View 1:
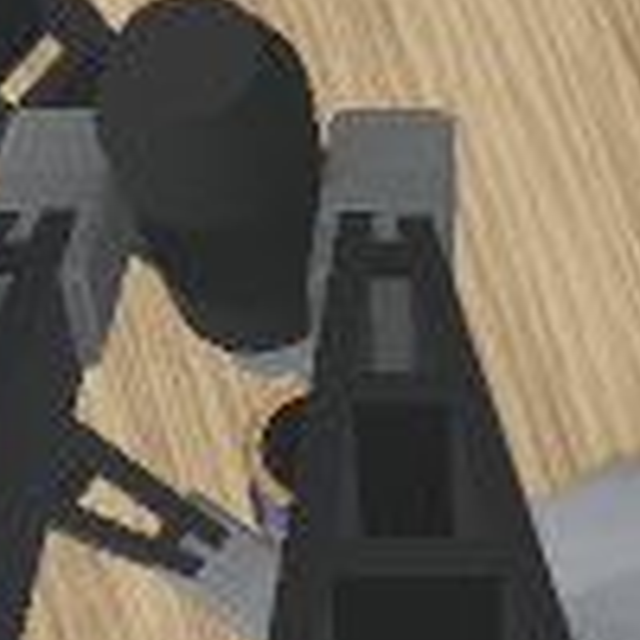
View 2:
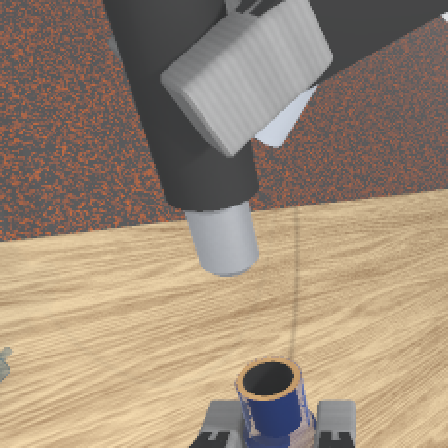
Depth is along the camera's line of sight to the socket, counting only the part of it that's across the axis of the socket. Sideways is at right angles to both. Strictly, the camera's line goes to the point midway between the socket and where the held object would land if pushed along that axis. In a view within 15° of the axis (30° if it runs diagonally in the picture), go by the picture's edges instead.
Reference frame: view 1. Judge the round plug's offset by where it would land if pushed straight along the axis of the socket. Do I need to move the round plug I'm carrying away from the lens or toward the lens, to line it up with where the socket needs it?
I need to move it toward the lens.

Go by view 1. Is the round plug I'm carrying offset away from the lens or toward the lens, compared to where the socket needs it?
It's offset away from the lens.

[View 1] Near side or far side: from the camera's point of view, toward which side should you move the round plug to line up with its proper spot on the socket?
Near side
